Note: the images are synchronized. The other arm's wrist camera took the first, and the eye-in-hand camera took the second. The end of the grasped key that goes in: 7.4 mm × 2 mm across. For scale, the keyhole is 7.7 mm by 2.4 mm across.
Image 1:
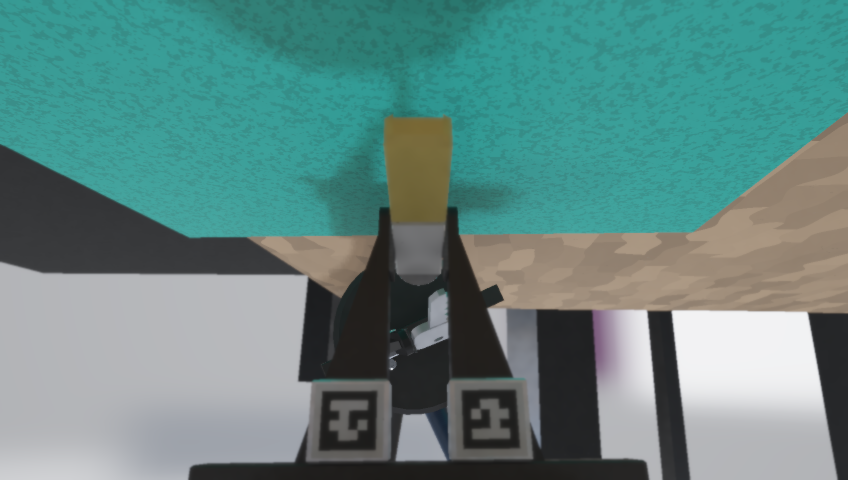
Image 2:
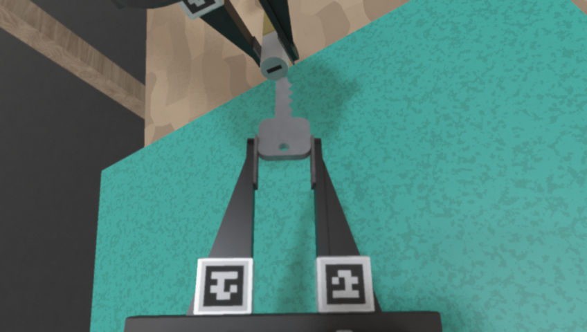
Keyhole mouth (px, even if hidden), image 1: (418, 263)
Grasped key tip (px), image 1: (441, 292)
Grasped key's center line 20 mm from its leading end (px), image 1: (439, 314)
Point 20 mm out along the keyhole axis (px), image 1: (418, 289)
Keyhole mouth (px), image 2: (274, 69)
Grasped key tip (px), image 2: (284, 79)
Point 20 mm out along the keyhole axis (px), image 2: (273, 96)
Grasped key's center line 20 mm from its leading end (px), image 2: (284, 109)
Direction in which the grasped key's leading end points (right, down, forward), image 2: [-0.01, -0.77, 0.63]
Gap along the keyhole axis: 15.1 mm
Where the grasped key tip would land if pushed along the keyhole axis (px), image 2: (284, 59)
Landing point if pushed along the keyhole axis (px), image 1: (443, 272)

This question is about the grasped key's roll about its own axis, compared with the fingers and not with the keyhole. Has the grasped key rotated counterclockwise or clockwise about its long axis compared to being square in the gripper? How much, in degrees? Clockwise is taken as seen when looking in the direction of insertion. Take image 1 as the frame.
3.0° counterclockwise

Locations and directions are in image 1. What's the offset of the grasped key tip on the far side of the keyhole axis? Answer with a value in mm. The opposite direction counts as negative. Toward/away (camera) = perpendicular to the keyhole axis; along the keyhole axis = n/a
-2.4

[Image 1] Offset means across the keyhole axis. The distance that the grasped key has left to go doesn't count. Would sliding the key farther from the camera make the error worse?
No

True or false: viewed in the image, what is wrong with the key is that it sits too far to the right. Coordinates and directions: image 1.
True

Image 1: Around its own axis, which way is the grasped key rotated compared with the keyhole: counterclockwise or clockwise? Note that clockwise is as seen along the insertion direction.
Clockwise

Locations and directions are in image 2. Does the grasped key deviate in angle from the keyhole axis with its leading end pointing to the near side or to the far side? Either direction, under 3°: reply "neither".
neither

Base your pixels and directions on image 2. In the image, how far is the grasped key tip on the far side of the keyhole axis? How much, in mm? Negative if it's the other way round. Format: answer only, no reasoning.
-5.6

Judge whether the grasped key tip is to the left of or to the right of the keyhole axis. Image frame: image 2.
Right
